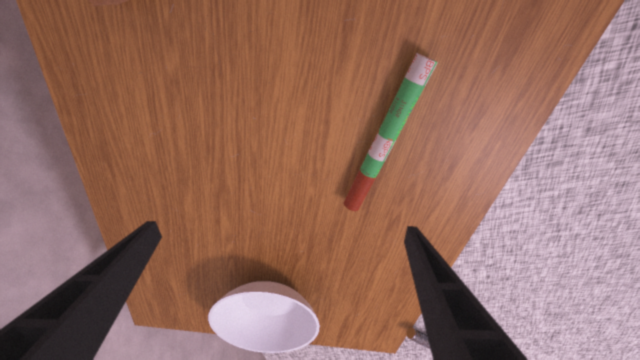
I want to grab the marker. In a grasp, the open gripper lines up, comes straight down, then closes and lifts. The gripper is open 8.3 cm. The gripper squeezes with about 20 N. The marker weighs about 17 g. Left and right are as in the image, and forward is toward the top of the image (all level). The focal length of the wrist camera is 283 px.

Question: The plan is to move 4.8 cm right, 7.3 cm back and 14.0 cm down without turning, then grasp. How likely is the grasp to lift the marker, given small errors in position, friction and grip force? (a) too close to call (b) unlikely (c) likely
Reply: b

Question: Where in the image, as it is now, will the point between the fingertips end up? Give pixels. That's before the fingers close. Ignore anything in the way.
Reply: [362, 181]

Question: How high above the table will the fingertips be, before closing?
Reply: 1.3 cm
